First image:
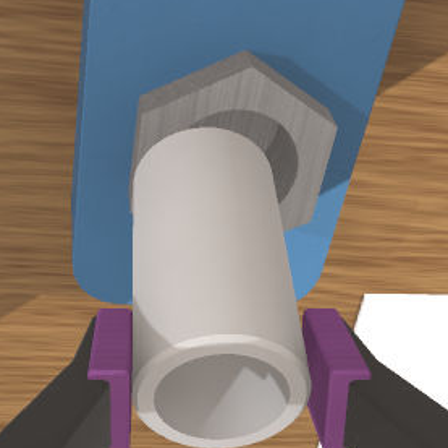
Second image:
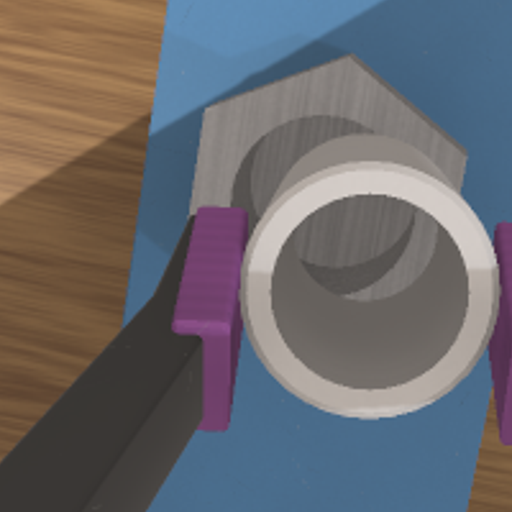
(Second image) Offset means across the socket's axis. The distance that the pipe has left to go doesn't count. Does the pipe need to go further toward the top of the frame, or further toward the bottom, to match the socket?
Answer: Further toward the top
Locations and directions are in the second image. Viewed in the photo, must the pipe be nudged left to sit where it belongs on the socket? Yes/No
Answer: Yes
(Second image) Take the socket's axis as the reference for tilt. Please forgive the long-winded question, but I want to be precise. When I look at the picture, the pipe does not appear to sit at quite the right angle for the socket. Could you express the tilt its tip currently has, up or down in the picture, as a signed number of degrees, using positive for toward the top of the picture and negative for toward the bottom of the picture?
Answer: -4°
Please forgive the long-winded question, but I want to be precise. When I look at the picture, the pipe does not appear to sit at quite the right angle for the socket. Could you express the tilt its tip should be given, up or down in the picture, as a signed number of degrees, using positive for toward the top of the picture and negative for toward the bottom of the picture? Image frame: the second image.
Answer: +4°
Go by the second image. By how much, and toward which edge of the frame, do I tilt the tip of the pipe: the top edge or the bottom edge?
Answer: 4° toward the top edge
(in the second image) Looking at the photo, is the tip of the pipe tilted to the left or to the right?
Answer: To the left.
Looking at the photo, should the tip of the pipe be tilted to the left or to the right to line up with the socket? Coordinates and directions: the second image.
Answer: To the right.
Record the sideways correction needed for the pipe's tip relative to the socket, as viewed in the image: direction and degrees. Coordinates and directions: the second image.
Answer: Right, 4°
